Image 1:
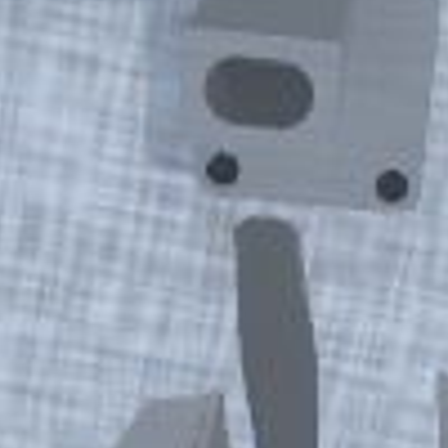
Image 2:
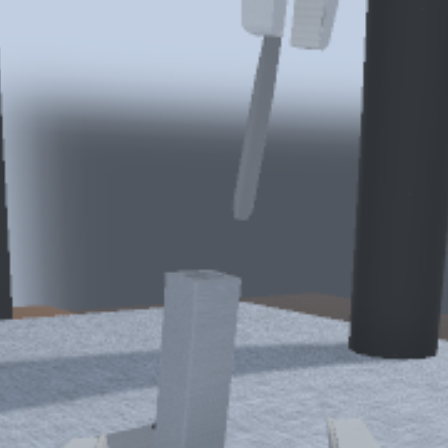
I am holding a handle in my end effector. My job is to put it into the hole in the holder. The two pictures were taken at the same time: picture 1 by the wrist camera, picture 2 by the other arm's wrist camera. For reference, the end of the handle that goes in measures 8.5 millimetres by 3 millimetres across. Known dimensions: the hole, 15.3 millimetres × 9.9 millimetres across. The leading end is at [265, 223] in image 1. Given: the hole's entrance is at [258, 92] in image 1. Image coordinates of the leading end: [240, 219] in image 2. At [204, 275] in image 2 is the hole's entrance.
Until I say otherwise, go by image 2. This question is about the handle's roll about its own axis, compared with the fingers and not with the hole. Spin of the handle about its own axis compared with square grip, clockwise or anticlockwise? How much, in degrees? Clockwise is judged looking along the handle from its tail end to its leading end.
Clockwise, 11°

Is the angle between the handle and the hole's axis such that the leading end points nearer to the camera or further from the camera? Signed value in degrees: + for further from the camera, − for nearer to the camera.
-5

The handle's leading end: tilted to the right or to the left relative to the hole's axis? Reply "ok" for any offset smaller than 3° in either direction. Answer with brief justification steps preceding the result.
Leading end at [240, 219]
50 mm back along its center line: [268, 62]
If it were straight, that would be at [256, 58]
The difference has a component of 12.6 px to the right
At about 3.17 px/mm, that's 12.6 / 3.17 = 4.0 mm
Its tail end leans asin(4.0 / 50) = 5° that way, so its leading end points to the left
Final answer: Left

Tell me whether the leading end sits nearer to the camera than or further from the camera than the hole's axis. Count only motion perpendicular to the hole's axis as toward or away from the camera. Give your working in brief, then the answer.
Image 2: leading end at [240, 219], hole at [204, 275]
Image 1: leading end at [265, 223], hole at [258, 92]
Let g be the gap along the axis, d the offset away from image 2's camera, and s the offset to the right in image 2
s ≈ 10.6 mm
In image 2 it looks 19.8 mm out along the axis: 0.98 g + 0.18 d = 19.8
In image 1 it looks 15.8 mm out along the axis: 0.27 g - 0.82 d + 0.5 s = 15.8
Solving: g = 21.3 mm, d = -5.8 mm
Final answer: Nearer

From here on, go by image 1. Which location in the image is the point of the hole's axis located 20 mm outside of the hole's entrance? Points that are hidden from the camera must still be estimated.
[245, 133]

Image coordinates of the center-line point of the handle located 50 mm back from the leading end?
[281, 382]

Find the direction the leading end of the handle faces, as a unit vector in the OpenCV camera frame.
[-0.15, -0.40, 0.90]

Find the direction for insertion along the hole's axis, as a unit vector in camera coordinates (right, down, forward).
[-0.04, -0.40, 0.92]

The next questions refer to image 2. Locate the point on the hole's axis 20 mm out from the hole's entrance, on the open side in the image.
[209, 217]

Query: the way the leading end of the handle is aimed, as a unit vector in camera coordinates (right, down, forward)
[-0.19, 0.95, 0.25]

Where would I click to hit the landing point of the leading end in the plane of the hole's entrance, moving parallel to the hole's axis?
[234, 282]

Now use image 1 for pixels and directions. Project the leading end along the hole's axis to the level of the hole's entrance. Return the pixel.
[277, 174]

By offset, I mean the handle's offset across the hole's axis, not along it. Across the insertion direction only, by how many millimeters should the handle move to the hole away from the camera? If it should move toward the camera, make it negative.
-10.7 mm
